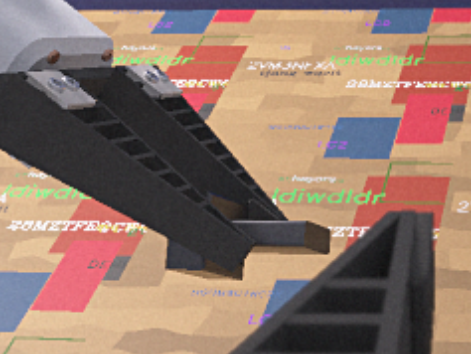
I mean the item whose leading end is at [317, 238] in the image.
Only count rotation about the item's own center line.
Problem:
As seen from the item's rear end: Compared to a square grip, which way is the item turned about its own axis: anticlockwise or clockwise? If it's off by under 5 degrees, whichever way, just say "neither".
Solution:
Anticlockwise

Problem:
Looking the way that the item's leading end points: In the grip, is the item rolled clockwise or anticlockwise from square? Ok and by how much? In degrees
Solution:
19 degrees anticlockwise

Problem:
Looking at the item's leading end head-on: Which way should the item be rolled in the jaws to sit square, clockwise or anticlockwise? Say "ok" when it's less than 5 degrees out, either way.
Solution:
Anticlockwise

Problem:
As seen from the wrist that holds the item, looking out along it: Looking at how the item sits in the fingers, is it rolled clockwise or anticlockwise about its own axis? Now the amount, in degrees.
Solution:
19 degrees anticlockwise
